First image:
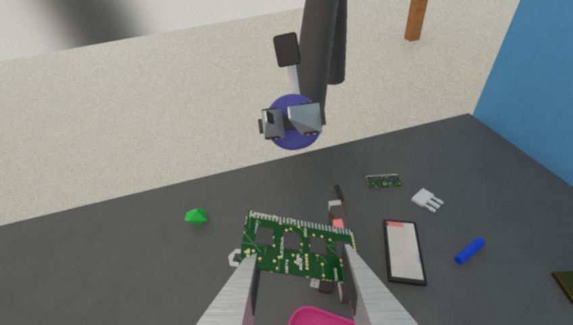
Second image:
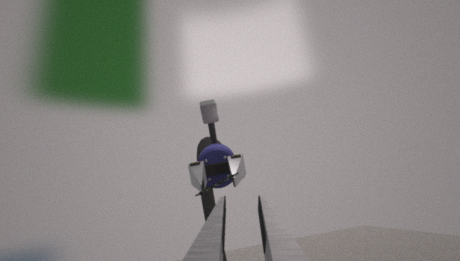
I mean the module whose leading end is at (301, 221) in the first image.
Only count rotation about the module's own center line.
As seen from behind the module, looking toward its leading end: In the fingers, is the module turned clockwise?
yes
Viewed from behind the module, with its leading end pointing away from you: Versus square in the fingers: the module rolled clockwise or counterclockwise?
clockwise
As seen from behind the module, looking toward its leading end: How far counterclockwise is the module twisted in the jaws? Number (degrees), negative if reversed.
-17.4
